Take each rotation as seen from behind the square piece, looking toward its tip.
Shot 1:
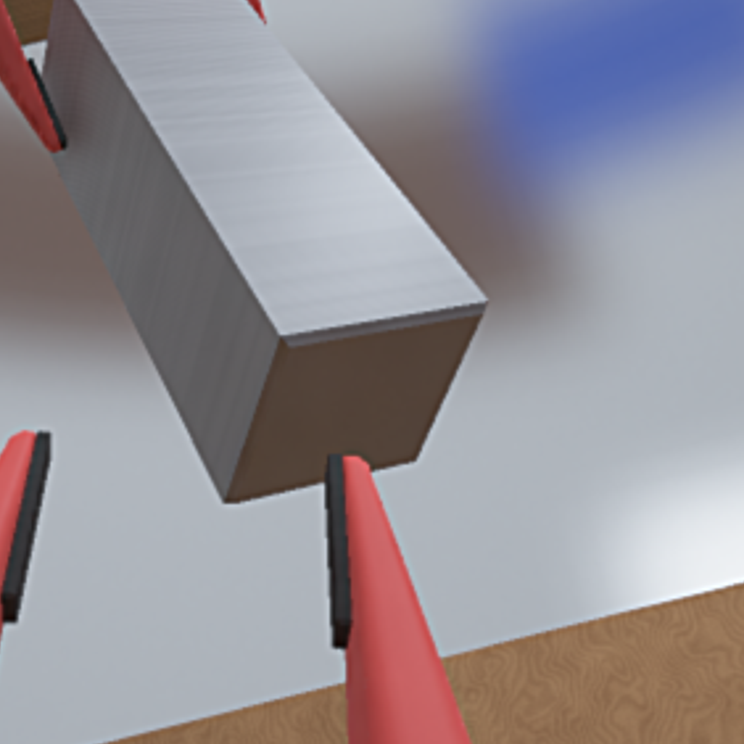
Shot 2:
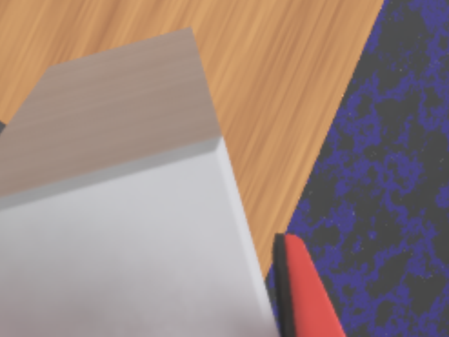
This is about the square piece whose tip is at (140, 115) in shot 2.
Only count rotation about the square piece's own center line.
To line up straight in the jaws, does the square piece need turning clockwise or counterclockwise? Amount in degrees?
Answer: clockwise, 20°
